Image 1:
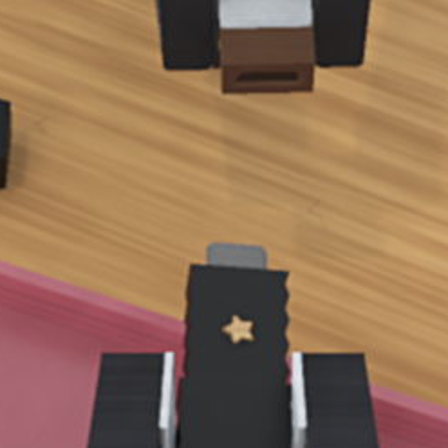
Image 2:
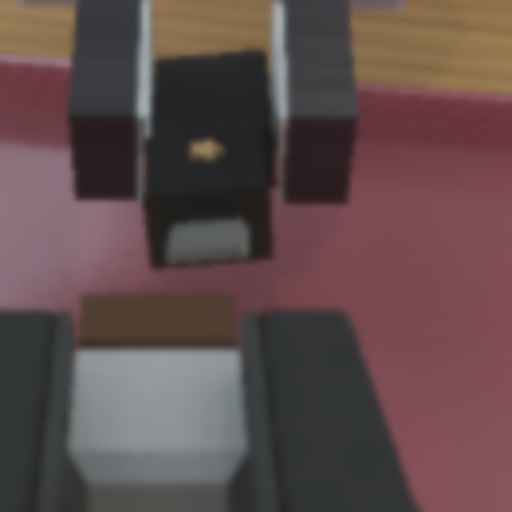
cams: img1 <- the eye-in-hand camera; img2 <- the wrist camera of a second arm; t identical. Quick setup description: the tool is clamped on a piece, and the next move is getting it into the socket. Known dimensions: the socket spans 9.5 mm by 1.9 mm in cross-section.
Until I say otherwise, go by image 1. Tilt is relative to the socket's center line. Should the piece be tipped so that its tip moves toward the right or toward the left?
Its tip should move toward the left.
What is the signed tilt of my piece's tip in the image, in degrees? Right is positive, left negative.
3°
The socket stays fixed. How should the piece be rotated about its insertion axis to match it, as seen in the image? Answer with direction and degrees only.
counterclockwise 7 degrees
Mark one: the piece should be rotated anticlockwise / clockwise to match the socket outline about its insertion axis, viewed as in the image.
anticlockwise
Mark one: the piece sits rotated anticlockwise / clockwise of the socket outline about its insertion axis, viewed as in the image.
clockwise
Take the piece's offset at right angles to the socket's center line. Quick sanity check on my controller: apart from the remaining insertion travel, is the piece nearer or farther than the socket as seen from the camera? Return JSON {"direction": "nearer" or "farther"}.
{"direction": "farther"}
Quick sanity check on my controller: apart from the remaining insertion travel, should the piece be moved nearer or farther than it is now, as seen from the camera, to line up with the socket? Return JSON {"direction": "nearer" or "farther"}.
{"direction": "nearer"}
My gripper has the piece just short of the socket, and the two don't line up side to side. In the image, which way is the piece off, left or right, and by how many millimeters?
Left, 5.7 mm
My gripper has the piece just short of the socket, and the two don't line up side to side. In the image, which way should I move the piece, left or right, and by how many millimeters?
Right, 5.7 mm
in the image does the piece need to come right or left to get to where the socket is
right
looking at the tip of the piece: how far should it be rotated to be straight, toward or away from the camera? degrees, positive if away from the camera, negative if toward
+3°
